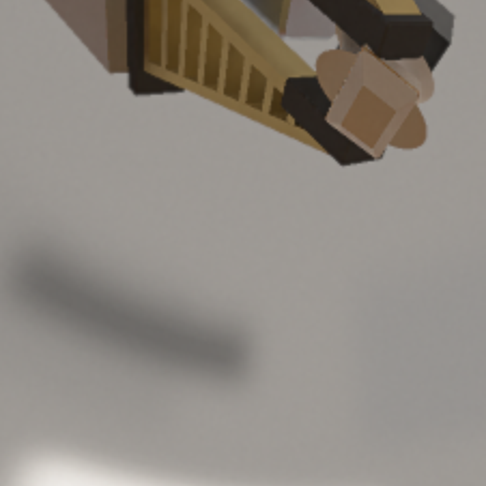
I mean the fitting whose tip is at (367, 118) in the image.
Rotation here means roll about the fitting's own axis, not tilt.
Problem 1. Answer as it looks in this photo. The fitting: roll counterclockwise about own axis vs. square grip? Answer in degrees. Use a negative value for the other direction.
-14
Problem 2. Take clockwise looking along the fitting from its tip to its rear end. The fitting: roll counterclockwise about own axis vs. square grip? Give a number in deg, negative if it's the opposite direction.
-14
